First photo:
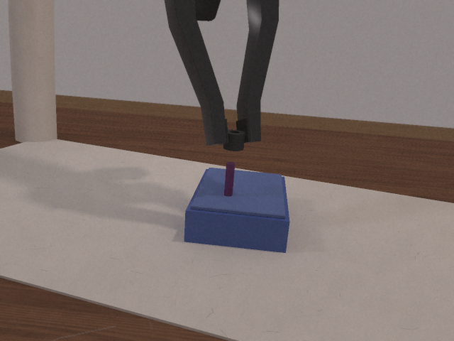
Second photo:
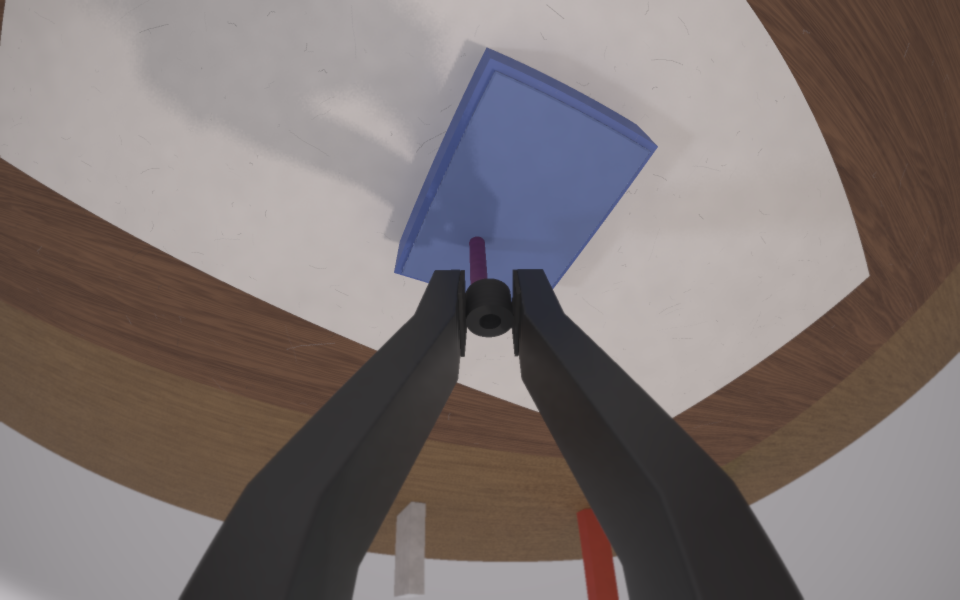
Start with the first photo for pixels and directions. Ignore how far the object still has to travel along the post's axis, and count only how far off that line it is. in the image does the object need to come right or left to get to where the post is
left
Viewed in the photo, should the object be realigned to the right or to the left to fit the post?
Left
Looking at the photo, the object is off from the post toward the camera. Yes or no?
No
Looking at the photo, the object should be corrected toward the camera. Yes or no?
Yes
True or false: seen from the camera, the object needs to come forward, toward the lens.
True
